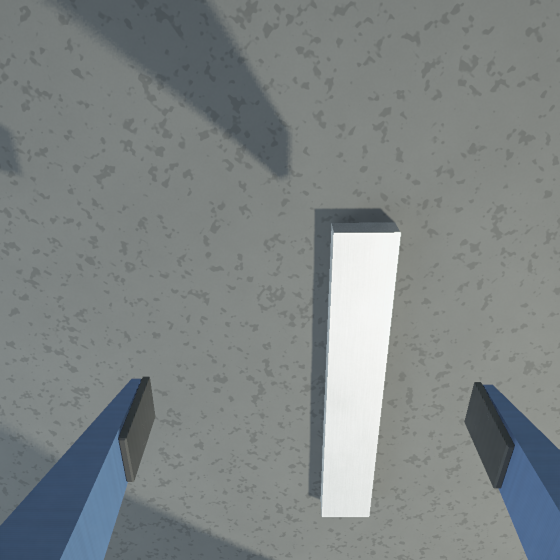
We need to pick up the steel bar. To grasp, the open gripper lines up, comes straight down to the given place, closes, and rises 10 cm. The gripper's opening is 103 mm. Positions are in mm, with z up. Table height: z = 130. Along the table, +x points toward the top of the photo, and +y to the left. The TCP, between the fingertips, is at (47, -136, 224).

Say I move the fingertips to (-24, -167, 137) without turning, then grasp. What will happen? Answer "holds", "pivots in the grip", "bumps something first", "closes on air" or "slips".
holds

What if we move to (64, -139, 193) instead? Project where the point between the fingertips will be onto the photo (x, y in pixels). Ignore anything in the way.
(317, 305)

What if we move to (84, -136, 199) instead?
(310, 262)
